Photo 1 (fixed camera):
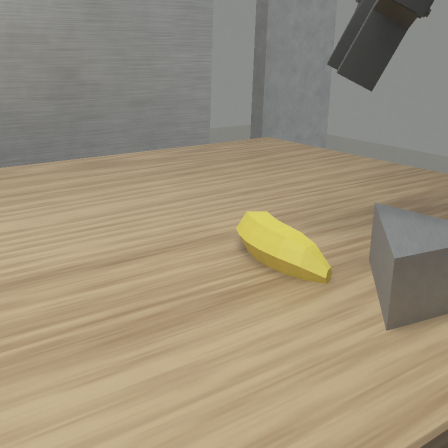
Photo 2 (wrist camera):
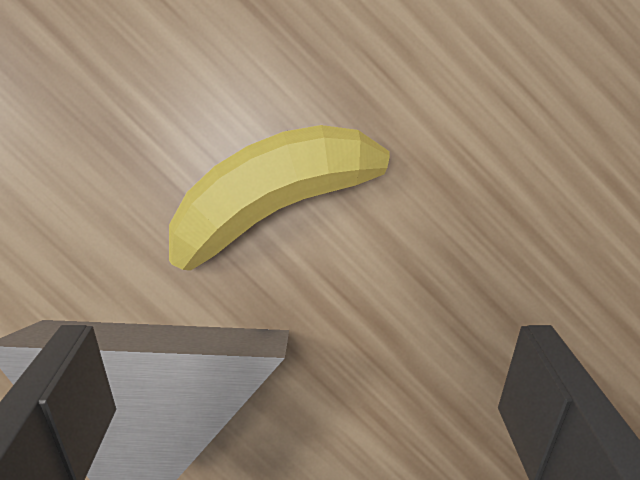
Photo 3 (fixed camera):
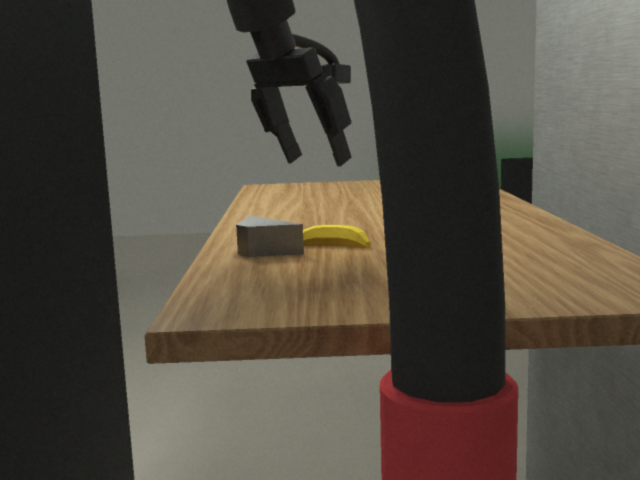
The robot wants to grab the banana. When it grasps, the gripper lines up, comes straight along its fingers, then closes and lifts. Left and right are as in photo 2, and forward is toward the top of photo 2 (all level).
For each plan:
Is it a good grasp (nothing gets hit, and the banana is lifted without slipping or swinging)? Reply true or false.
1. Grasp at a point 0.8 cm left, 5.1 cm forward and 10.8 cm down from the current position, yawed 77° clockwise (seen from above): true
